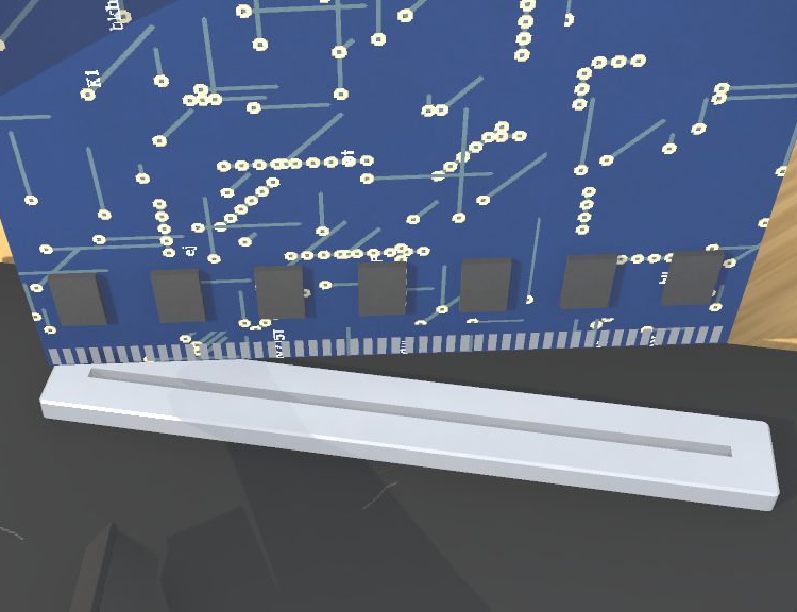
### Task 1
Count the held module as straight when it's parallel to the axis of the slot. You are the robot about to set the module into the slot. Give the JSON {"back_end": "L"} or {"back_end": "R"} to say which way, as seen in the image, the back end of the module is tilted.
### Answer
{"back_end": "L"}
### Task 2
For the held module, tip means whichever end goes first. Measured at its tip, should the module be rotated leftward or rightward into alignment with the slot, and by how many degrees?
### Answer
Leftward, 1.9°
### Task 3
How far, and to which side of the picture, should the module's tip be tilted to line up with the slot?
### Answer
1.9° to the left
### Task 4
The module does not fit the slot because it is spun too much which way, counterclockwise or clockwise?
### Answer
counterclockwise
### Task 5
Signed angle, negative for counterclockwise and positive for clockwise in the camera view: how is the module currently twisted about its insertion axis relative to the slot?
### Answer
-9.8°
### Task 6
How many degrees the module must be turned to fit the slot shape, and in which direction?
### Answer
9.8° clockwise
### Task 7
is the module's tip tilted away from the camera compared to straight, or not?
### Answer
yes
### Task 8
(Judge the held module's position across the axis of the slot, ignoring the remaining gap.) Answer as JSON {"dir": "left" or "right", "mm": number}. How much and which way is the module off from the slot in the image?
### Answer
{"dir": "left", "mm": 3}
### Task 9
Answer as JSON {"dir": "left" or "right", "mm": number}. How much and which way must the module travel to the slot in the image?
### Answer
{"dir": "right", "mm": 3}
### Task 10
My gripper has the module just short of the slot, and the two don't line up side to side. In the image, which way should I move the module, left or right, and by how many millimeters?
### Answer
Right, 3 mm
